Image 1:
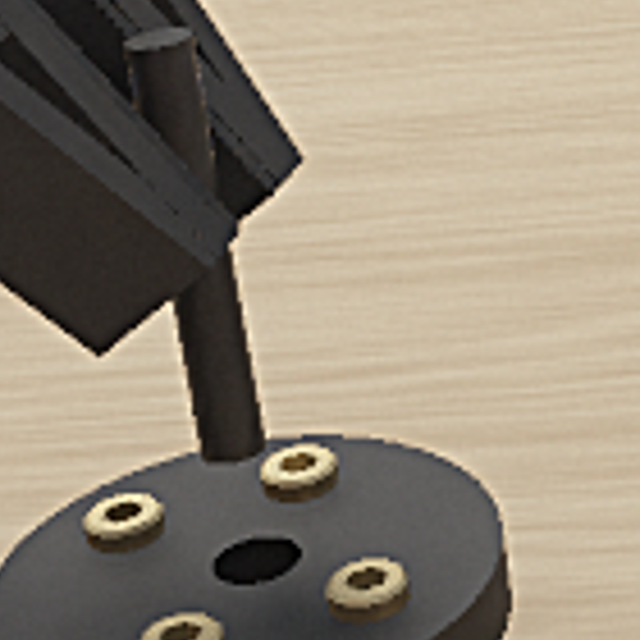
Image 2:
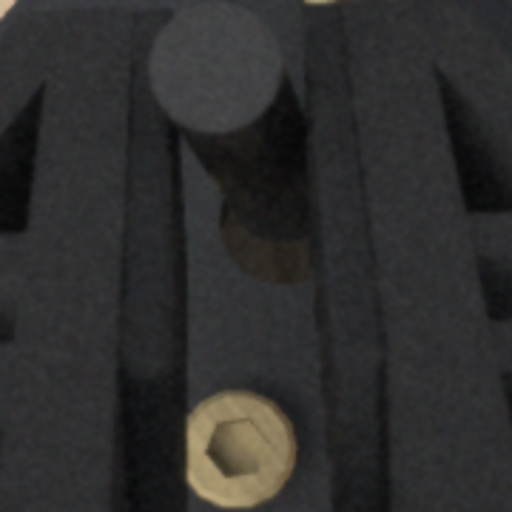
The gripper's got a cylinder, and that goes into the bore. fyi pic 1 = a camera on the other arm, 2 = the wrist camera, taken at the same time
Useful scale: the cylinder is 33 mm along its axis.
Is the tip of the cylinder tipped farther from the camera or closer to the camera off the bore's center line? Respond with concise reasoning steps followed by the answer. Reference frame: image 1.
If it were straight, the cylinder would be seen about 62° from end-on
It's seen about 68° from end-on
Its back end leans 68 - 62 = 6° farther from the camera, so its tip points closer to the camera
=> closer
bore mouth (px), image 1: (256, 560)
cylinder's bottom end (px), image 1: (234, 450)
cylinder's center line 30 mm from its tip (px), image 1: (165, 80)
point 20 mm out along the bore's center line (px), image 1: (220, 329)
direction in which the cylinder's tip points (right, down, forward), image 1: [0.13, 0.97, 0.21]
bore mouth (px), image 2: (283, 221)
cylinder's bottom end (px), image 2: (280, 193)
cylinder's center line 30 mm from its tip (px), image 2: (223, 83)
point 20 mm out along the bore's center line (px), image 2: (285, 133)
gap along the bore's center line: 9.5 mm
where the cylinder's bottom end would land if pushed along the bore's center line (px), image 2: (280, 231)
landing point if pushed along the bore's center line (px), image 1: (251, 558)
